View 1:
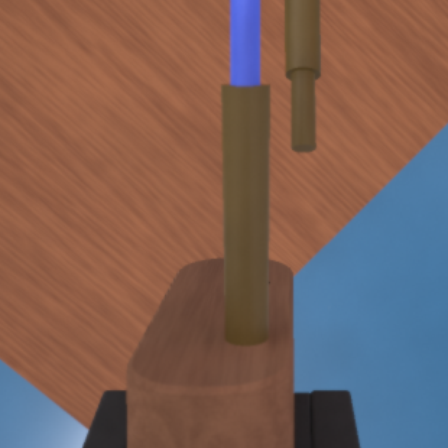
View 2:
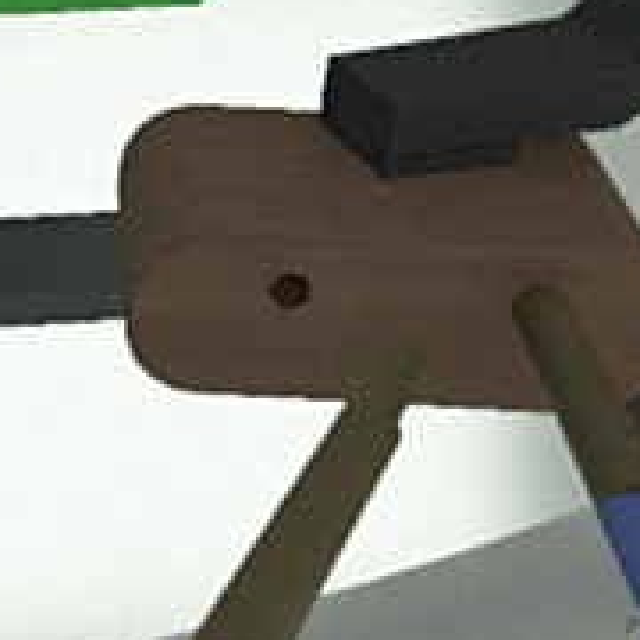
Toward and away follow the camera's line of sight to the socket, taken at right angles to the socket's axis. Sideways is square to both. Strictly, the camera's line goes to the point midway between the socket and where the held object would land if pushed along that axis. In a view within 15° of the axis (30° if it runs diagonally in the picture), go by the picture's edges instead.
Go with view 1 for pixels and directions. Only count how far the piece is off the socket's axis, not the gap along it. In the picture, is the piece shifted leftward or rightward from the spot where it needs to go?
It's shifted rightward.
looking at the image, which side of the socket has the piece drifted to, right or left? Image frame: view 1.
right
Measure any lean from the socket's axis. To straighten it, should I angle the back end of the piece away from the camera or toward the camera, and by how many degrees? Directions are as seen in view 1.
Toward the camera, 27 degrees
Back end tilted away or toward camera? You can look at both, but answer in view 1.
away
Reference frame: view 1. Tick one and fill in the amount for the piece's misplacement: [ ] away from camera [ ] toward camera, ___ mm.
Toward camera, 6.8 mm
